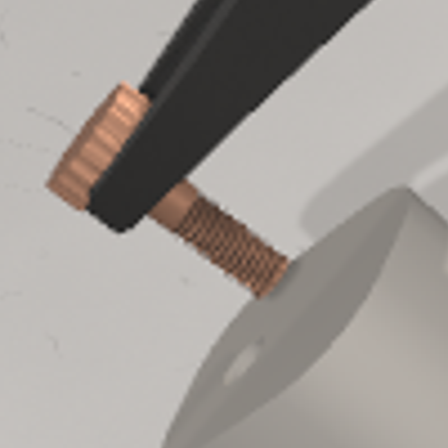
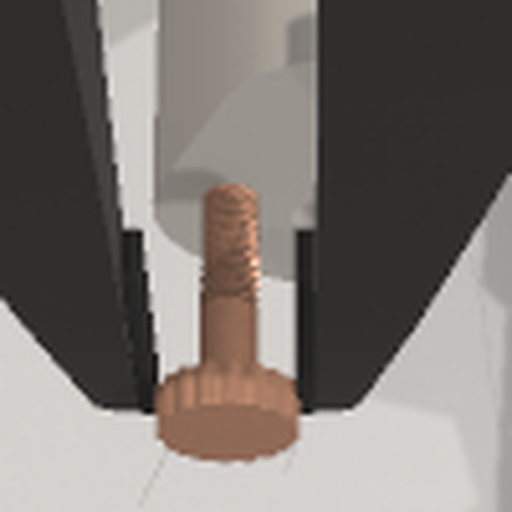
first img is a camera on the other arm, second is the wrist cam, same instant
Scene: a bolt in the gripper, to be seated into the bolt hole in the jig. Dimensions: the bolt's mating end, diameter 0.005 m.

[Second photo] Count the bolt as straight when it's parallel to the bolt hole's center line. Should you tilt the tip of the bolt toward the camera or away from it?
away
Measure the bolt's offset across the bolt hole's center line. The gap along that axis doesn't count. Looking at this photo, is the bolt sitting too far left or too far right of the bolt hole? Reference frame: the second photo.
It's sitting too far left.
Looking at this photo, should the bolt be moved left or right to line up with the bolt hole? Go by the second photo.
It should be moved right.
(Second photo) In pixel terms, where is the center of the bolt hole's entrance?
[322, 217]
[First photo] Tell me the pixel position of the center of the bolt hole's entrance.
[243, 362]
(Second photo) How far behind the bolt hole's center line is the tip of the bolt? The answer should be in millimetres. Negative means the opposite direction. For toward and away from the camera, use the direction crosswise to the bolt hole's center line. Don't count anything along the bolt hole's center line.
-5
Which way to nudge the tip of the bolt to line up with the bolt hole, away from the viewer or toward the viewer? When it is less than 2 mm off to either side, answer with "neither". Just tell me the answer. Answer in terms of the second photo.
Away
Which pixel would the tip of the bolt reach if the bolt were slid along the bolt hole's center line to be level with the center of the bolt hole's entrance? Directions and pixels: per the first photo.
[284, 289]
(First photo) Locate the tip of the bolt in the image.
[273, 279]
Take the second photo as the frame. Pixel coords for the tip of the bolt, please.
[230, 197]
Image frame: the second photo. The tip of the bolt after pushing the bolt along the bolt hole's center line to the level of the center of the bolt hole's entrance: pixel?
[230, 183]
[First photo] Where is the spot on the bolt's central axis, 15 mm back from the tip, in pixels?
[148, 183]
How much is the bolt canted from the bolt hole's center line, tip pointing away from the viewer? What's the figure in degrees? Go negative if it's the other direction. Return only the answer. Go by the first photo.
-1
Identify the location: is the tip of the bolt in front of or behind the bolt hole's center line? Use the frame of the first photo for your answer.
Behind
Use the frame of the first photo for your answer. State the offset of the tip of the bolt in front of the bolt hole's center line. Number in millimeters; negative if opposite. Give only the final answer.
-6
